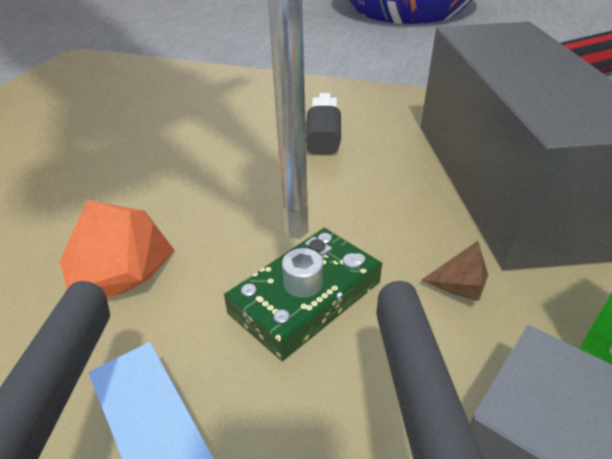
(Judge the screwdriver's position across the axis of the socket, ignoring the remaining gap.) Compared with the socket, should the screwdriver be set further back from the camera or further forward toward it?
Further back
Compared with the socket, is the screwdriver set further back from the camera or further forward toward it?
Further forward
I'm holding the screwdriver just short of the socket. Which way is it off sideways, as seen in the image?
Left.
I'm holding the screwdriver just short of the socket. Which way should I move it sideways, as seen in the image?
Right.
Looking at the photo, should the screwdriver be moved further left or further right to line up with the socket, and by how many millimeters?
Further right, 1 mm
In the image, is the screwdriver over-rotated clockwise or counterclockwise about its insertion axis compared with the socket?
counterclockwise
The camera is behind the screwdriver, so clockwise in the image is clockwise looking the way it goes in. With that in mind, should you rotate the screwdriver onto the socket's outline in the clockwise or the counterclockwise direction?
Rotate it in the clockwise direction.
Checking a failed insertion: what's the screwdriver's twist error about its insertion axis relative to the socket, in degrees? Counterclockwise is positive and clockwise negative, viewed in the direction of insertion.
11°
